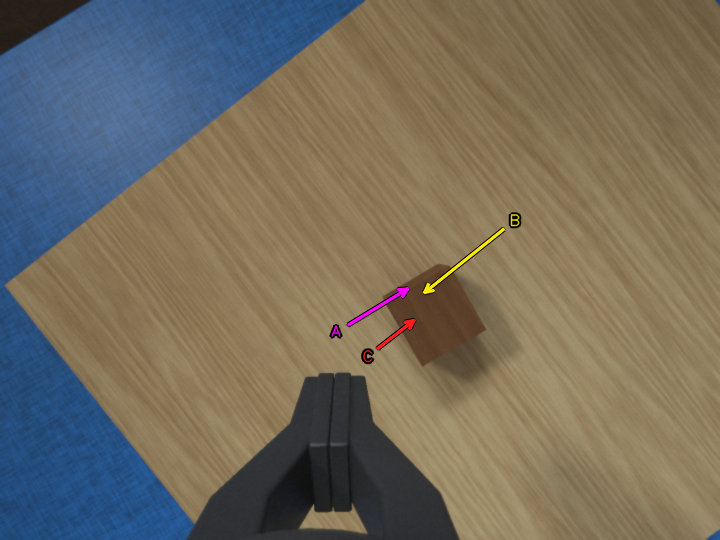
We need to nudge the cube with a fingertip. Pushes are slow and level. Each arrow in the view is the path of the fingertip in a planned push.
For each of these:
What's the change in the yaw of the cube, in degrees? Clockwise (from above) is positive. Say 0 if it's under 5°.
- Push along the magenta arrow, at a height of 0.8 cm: 20
